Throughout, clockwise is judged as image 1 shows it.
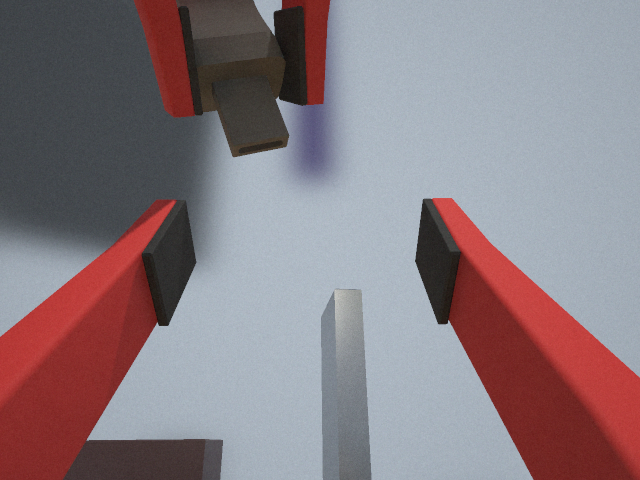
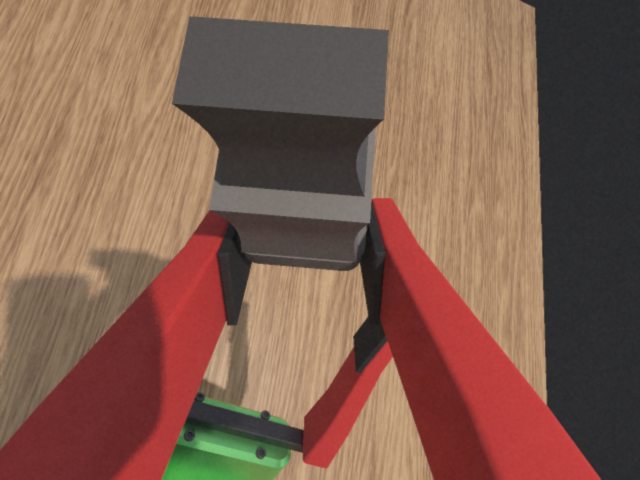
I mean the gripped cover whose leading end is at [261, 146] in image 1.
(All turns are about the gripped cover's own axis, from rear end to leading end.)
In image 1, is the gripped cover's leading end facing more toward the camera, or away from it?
toward
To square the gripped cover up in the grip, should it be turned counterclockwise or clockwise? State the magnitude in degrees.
5° clockwise
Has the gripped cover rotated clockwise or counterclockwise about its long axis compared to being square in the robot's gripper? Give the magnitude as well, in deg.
5° counterclockwise
